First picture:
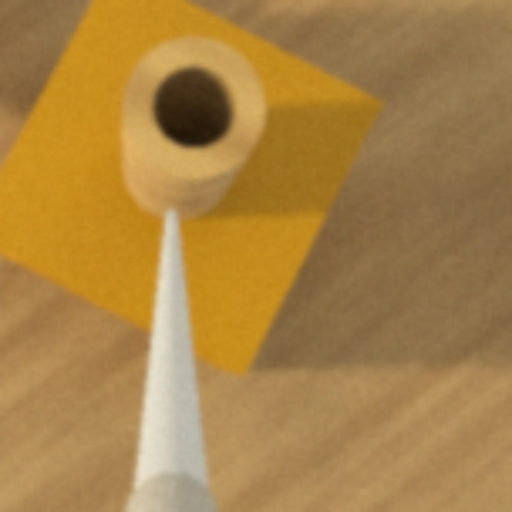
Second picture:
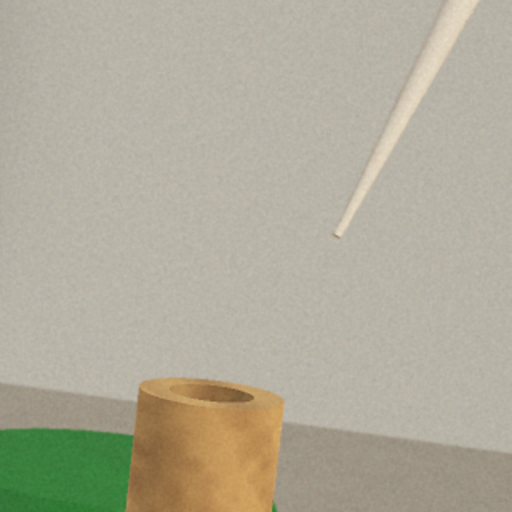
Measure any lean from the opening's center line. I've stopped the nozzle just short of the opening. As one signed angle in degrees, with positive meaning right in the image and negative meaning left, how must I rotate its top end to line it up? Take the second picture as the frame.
-21°

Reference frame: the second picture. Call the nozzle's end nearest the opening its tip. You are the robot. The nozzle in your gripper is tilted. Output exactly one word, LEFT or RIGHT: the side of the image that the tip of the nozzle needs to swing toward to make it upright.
RIGHT

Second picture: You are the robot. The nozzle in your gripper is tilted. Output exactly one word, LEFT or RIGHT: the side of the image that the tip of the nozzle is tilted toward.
LEFT

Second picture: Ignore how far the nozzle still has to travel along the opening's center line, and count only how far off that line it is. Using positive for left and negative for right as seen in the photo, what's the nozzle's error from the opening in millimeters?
-11.7 mm

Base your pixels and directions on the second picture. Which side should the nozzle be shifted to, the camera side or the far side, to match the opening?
The camera side, 8.1 mm.

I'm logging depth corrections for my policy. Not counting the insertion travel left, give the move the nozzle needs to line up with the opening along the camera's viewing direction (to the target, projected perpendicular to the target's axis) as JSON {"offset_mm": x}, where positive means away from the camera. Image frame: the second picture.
{"offset_mm": -8.1}

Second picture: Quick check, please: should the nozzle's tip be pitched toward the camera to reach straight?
No
